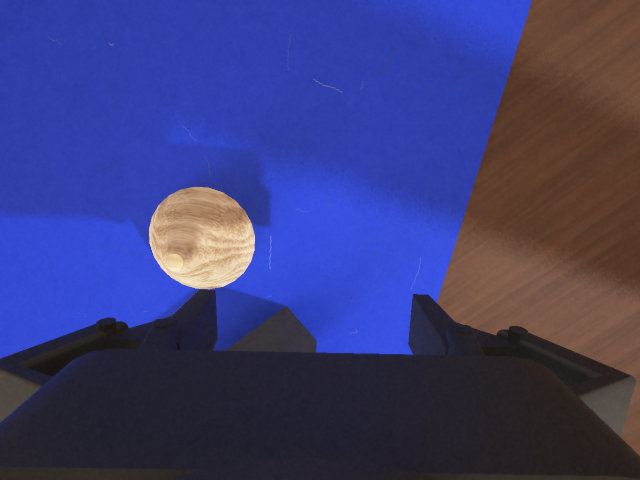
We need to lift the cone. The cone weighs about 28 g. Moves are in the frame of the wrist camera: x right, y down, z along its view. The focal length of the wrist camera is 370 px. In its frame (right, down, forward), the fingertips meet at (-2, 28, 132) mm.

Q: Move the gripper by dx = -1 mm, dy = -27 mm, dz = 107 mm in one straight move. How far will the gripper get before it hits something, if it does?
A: About 78 mm

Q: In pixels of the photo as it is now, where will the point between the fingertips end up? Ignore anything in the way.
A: (315, 241)

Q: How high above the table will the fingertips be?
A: -24 mm

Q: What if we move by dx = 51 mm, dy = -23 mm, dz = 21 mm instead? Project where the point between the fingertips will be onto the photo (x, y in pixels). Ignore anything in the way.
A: (437, 251)

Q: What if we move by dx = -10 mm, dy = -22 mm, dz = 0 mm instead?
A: (286, 256)

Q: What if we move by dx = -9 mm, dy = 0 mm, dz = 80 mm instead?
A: (300, 288)

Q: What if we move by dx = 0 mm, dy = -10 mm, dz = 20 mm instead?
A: (314, 284)
